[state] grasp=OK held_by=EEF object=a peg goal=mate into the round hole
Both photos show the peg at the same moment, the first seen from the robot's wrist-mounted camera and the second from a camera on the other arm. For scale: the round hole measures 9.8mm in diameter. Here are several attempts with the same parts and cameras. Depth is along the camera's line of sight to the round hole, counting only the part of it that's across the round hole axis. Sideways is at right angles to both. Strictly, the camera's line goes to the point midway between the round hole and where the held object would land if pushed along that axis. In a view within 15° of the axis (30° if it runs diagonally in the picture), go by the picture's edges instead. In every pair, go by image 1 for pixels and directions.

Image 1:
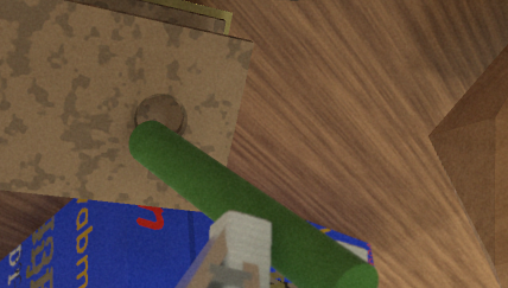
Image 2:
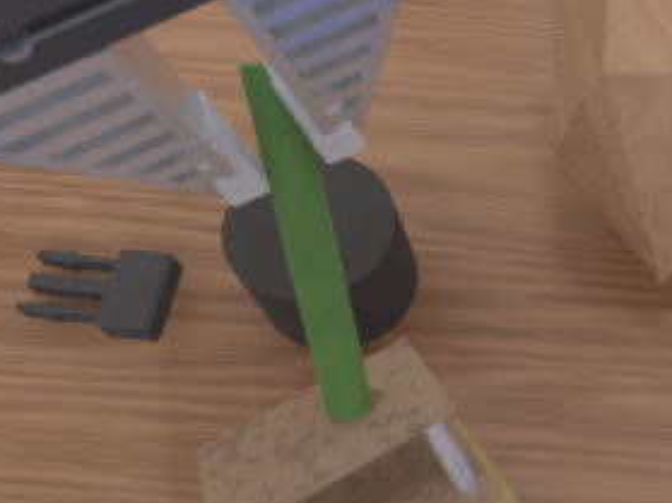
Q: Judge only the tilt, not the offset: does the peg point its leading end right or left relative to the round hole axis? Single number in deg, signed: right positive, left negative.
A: -14
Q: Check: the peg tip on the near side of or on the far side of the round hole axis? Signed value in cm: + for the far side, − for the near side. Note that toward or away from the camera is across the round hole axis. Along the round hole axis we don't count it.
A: 0.3
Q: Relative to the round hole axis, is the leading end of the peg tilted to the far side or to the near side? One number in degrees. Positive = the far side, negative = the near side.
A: -9
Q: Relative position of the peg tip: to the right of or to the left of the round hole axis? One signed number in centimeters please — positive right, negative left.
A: -0.4
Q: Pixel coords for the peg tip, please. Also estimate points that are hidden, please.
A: [149, 142]
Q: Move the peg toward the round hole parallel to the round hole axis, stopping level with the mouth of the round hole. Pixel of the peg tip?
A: [148, 139]

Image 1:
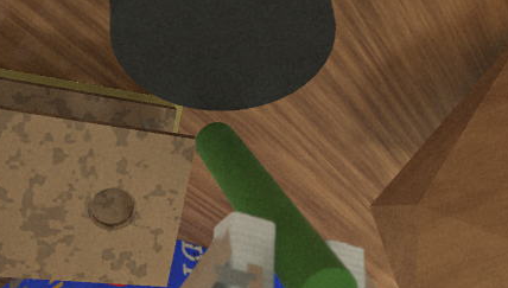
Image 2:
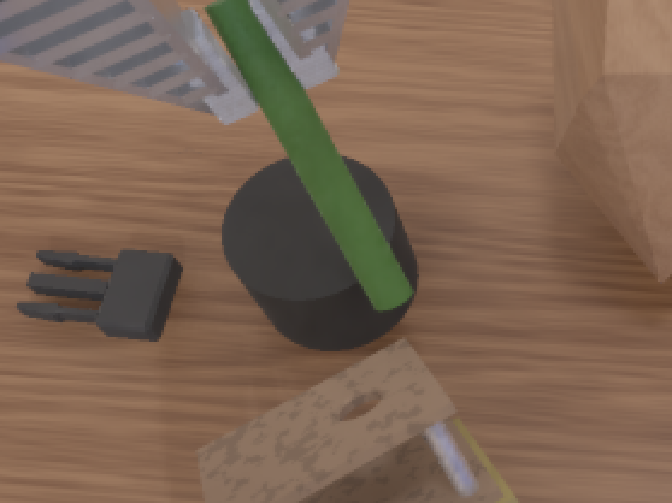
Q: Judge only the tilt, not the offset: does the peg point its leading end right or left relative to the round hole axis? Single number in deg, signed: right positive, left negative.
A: 0
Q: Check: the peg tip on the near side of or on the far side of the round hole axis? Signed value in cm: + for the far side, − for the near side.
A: -0.8
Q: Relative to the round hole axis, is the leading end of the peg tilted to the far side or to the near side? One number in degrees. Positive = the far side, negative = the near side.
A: 0
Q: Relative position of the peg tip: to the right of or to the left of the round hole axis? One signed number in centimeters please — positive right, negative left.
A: 2.7
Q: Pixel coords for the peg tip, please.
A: [216, 143]
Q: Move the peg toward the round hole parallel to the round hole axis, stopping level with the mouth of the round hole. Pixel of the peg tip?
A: [207, 131]

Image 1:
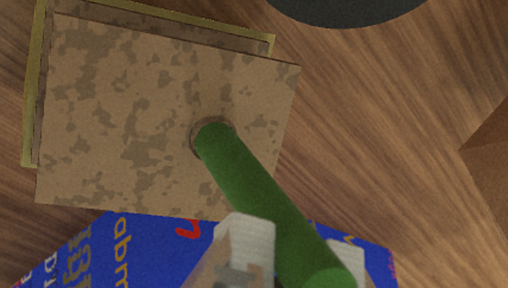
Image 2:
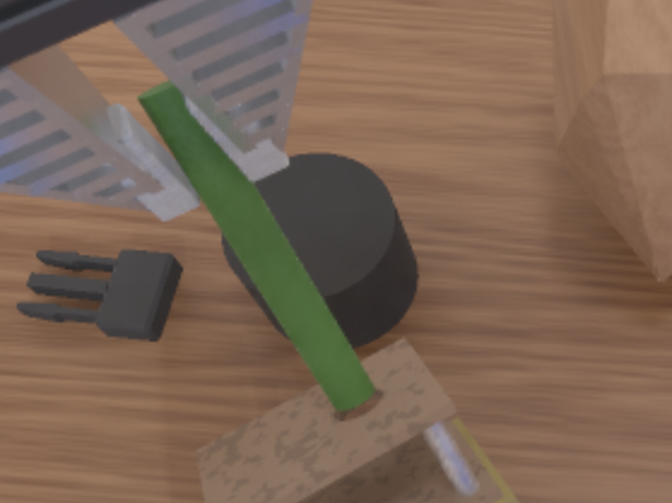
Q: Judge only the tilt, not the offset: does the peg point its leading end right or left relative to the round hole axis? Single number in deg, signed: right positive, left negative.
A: 0
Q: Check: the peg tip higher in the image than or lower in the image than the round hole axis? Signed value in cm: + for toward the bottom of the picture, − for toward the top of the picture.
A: 0.0
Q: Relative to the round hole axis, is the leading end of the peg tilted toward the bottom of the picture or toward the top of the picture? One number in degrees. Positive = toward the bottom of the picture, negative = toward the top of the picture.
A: 0
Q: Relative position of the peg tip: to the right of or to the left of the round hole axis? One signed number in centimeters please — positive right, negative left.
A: 0.0
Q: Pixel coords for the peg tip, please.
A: [215, 142]
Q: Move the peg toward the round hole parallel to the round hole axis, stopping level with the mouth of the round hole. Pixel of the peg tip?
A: [213, 139]

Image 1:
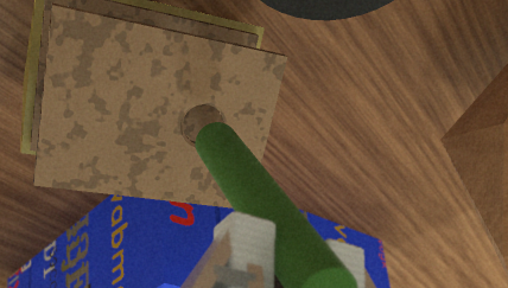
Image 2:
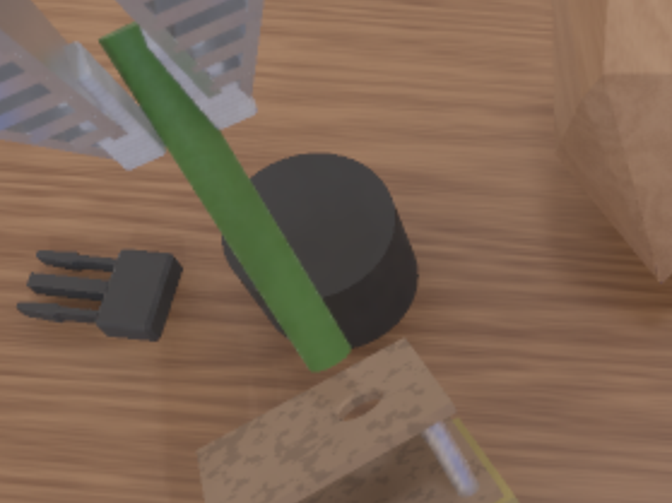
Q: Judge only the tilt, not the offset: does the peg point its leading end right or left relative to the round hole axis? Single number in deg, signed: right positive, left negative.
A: 0
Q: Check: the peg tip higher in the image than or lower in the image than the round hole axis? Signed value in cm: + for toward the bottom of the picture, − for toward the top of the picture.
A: 0.0
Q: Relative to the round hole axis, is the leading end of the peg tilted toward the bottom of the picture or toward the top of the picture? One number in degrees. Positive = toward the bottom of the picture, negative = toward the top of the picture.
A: 0
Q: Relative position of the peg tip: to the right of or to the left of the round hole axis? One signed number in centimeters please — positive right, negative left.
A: 0.0
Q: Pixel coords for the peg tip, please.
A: [216, 143]
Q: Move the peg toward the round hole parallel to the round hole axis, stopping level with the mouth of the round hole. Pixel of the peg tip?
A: [204, 125]

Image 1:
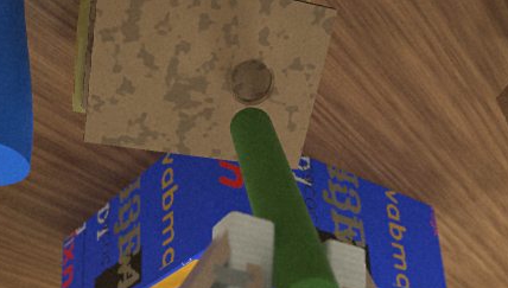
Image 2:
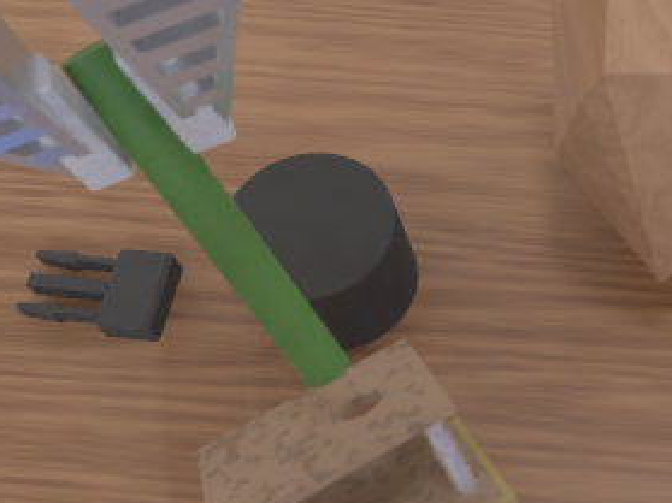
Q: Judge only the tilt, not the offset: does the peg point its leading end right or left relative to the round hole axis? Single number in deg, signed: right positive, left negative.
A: 5
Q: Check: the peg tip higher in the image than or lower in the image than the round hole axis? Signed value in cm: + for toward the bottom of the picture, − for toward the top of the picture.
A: 0.6
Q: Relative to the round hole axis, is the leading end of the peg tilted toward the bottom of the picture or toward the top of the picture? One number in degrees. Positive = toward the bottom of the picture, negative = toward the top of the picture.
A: -2
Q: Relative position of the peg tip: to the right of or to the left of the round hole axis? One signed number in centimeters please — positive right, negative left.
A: -0.3
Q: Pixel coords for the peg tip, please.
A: [251, 127]
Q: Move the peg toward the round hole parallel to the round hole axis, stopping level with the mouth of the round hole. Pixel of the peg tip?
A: [240, 109]
